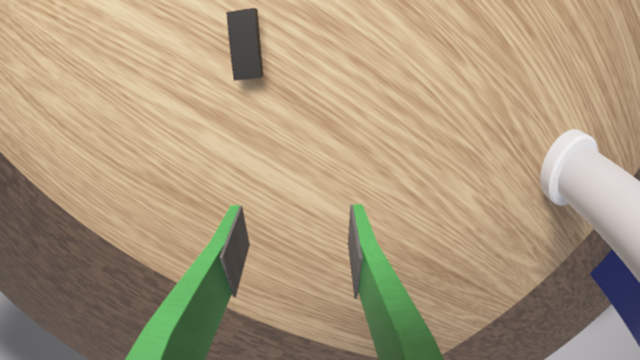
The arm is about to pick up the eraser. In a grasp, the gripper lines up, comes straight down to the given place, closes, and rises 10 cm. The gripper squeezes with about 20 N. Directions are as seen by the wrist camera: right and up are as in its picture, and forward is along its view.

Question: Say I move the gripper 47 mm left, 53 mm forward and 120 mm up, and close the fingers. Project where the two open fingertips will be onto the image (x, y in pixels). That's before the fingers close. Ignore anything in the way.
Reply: (208, 39) and (269, 33)

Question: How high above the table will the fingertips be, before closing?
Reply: 17 mm

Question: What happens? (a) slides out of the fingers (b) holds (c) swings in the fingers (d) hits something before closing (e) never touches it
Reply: e

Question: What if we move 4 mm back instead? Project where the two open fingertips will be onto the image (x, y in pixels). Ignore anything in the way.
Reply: (243, 227) and (349, 227)

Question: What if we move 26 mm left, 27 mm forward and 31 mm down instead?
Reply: (216, 269) and (294, 272)
